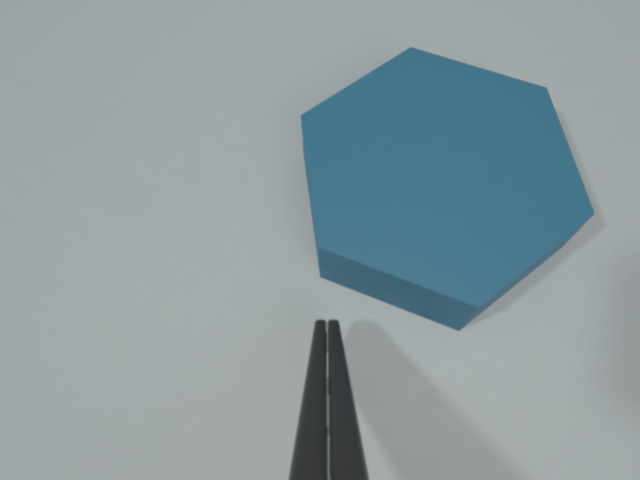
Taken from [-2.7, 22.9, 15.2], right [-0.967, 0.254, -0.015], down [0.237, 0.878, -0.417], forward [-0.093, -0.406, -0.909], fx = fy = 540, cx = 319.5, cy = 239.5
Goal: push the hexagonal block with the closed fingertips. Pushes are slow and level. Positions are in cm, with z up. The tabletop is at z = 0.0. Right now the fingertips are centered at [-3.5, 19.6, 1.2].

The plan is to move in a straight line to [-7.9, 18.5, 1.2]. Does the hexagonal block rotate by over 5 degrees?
Yes.
